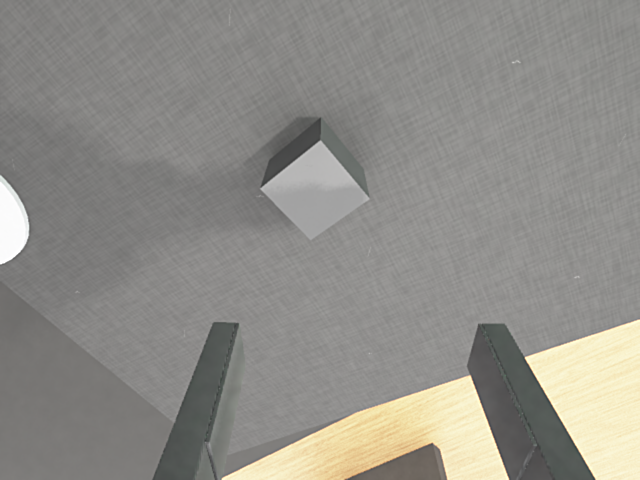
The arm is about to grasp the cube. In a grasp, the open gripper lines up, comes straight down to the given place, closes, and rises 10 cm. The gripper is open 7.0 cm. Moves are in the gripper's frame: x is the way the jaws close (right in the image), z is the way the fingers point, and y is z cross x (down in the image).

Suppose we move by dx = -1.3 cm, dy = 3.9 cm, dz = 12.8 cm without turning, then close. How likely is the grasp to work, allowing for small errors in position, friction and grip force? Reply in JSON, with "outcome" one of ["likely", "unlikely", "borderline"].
{"outcome": "unlikely"}

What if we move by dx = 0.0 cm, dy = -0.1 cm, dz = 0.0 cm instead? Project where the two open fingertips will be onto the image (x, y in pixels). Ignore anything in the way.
[242, 341] and [472, 342]

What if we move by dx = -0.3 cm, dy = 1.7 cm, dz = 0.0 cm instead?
[239, 380] and [452, 381]

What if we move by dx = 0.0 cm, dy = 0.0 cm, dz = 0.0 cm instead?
[241, 344] and [470, 345]

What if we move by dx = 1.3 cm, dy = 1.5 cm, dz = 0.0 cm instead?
[287, 377] and [503, 378]
